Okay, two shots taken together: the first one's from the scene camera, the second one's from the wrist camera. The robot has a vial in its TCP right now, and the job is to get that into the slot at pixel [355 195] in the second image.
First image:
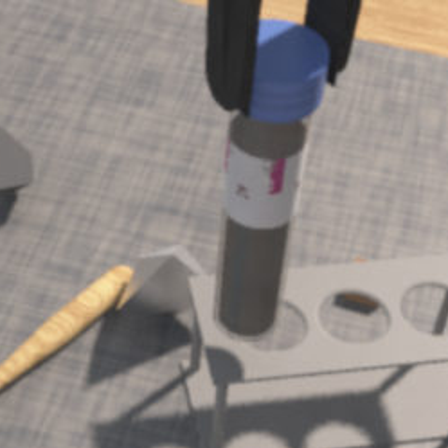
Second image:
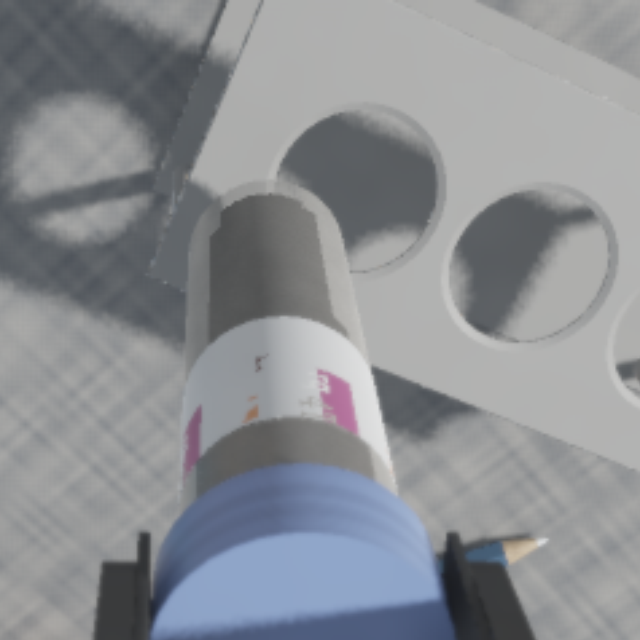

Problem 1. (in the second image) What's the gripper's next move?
Shift the vial 18.0 mm right. Then slide it straight in.
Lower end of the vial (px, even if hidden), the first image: (246, 318)
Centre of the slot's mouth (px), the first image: (269, 324)
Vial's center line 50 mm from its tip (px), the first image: (257, 223)
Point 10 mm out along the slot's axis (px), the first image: (271, 307)
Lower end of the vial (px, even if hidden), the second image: (265, 255)
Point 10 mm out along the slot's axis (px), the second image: (361, 213)
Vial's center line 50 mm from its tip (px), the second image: (276, 377)
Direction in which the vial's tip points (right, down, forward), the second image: [0.02, -0.59, 0.81]
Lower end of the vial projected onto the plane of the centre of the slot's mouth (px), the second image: (261, 223)
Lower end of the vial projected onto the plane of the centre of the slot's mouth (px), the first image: (242, 347)
